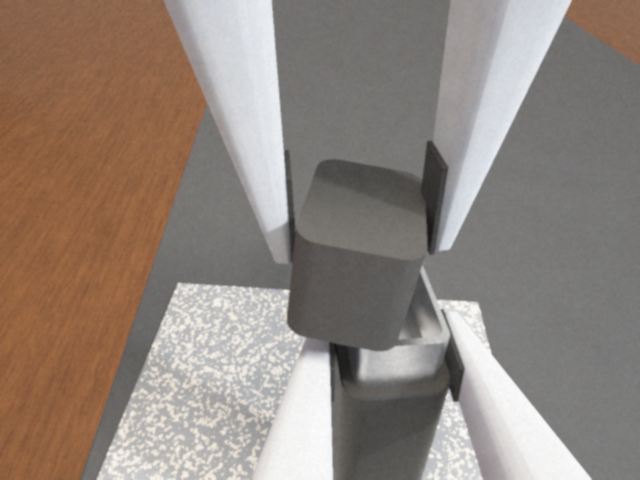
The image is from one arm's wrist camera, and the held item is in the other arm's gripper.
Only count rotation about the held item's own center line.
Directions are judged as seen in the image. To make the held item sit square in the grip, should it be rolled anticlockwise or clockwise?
anticlockwise
